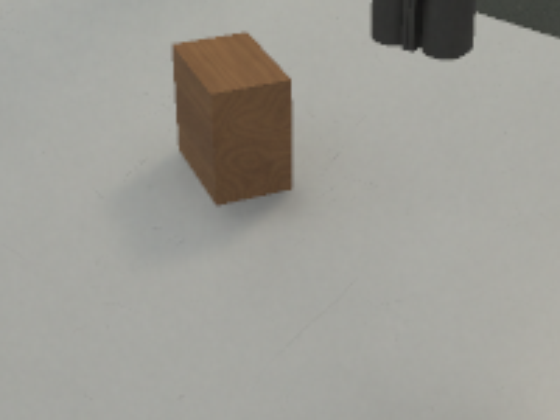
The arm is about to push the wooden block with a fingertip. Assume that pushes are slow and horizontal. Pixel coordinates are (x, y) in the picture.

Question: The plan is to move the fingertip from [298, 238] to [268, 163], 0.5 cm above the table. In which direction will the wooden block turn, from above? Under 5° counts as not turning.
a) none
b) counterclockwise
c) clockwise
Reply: b
